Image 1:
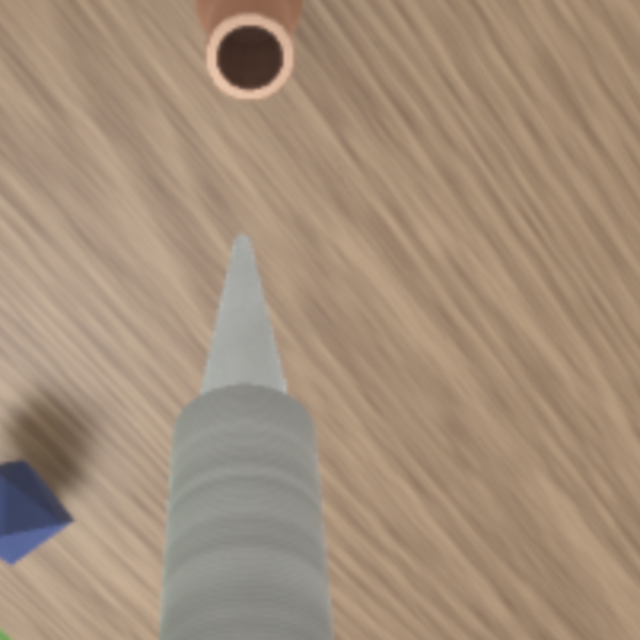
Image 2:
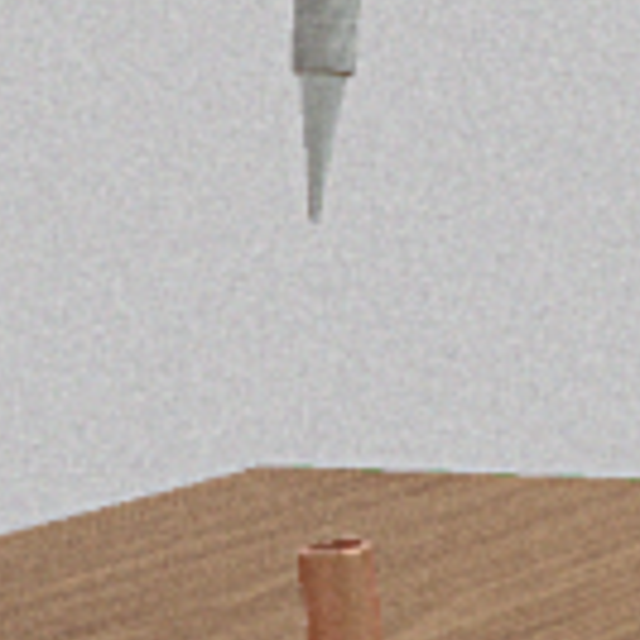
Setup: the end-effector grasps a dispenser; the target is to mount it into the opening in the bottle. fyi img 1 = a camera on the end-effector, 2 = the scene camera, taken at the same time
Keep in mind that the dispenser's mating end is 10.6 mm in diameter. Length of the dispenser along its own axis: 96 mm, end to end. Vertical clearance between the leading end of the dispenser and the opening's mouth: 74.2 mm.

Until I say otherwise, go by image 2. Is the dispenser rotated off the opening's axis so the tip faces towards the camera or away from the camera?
Towards
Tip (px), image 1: [242, 241]
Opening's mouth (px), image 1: [249, 58]
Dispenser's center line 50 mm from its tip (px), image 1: [245, 570]
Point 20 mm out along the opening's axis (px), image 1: [250, 89]
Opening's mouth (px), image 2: [334, 545]
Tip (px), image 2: [314, 224]
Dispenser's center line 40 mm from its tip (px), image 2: [324, 44]
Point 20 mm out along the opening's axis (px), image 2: [325, 461]
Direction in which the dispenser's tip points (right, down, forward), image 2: [-0.06, 0.99, 0.14]
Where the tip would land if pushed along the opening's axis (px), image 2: [349, 544]
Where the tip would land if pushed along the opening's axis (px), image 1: [243, 74]
